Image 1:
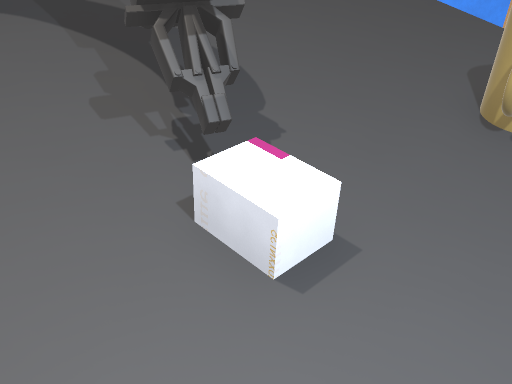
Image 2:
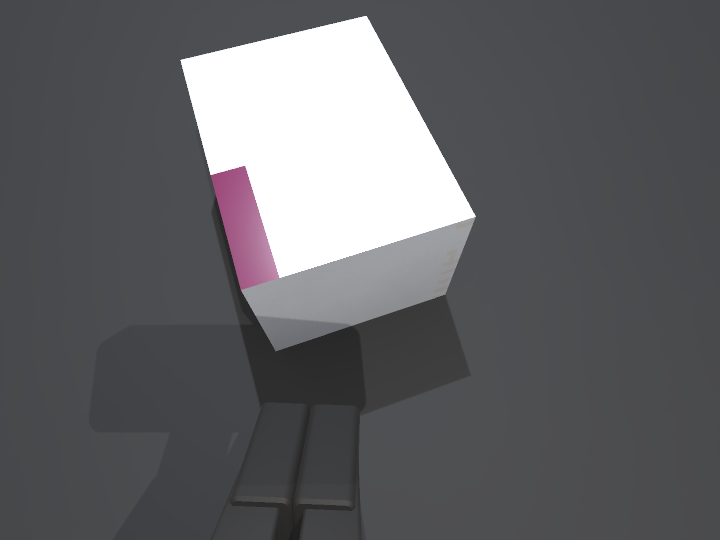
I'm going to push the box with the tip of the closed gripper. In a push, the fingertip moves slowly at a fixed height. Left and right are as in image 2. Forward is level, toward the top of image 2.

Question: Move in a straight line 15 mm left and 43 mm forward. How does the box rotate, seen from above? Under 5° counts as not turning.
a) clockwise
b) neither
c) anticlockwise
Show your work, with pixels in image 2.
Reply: The push goes from (311, 448) to (256, 253).
In image 2, it goes mostly up.
The center of mass is at (320, 184). Projected to the push's height, it's at (315, 143).
The push's line passes left of the center of mass.
Pushing up, left of the center of mass, turns it clockwise.
Answer: a

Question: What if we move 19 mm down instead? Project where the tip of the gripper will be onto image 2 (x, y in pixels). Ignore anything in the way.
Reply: (319, 457)

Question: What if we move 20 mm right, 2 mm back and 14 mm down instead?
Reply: (406, 466)

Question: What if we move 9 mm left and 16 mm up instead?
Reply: (245, 438)

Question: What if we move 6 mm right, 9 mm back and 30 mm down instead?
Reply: (346, 501)

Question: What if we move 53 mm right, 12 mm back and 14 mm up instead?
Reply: (634, 518)

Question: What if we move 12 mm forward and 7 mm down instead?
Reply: (317, 391)
